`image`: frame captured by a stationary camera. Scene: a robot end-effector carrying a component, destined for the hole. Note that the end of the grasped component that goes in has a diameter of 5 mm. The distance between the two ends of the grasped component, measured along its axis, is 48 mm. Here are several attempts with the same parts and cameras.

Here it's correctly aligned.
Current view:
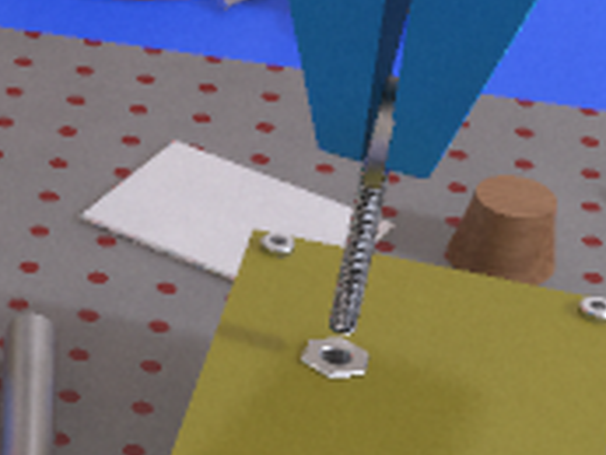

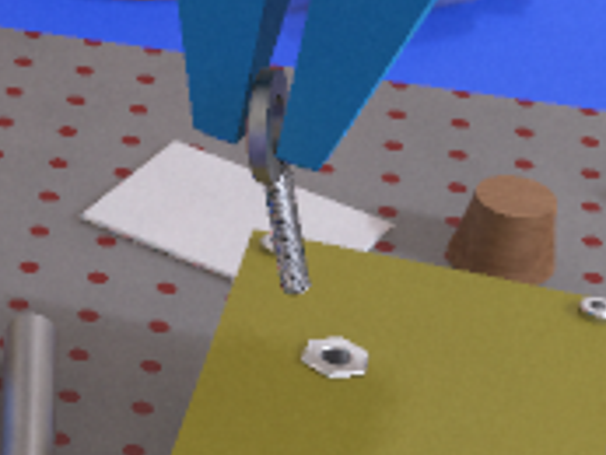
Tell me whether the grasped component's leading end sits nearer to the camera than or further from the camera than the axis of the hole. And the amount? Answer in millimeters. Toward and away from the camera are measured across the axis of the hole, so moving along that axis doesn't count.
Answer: 1.1 mm further
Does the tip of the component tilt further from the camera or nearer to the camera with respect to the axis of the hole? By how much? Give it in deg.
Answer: 17° further
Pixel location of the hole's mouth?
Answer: (336, 355)
